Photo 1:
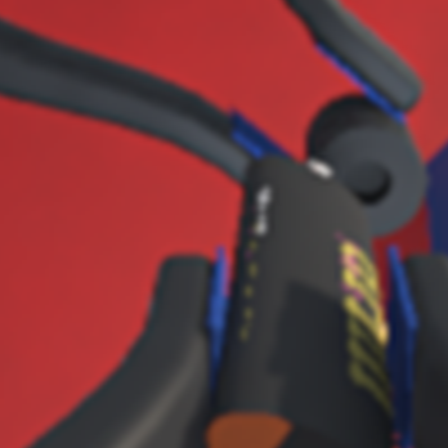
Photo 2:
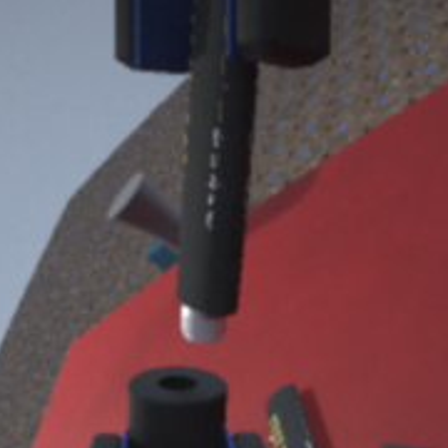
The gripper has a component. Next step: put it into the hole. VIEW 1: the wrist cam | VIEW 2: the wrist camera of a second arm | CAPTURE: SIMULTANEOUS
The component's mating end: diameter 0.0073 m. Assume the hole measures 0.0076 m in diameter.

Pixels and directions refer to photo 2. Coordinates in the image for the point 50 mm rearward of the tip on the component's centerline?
[225, 30]
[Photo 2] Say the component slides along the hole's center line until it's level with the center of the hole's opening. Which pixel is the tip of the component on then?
[200, 404]
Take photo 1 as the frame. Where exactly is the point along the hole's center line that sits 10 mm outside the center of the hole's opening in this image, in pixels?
[373, 203]
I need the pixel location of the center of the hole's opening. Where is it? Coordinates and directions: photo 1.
[368, 183]
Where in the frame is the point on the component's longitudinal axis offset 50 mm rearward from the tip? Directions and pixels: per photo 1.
[308, 351]
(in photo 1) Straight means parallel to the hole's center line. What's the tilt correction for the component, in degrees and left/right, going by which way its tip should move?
2° left
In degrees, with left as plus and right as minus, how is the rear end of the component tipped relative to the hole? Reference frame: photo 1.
+2°
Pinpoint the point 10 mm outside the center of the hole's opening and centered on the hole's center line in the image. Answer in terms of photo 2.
[178, 331]
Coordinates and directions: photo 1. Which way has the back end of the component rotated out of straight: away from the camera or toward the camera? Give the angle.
Away from the camera, 3°
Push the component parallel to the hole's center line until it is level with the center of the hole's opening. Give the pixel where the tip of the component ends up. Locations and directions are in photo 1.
[305, 159]
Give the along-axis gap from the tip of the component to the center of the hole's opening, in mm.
12 mm
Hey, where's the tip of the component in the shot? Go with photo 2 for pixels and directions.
[202, 337]
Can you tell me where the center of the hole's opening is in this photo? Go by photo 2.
[177, 382]
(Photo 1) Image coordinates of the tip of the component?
[307, 183]
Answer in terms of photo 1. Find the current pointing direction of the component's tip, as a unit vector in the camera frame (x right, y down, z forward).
[0.03, -0.46, 0.89]
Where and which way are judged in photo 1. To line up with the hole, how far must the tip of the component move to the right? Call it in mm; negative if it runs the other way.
+9
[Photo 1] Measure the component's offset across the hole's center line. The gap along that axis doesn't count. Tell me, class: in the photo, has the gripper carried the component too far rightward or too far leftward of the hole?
It has carried it too far leftward.
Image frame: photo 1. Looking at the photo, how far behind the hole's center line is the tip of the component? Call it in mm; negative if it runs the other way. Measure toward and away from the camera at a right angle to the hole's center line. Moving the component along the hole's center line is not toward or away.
-6
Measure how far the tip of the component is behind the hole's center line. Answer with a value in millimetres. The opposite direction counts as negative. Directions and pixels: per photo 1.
-6
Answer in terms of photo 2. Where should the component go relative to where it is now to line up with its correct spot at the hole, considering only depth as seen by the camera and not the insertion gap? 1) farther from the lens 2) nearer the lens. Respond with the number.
1
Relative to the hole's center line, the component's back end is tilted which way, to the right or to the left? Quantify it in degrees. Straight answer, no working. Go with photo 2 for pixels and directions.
right, 3°
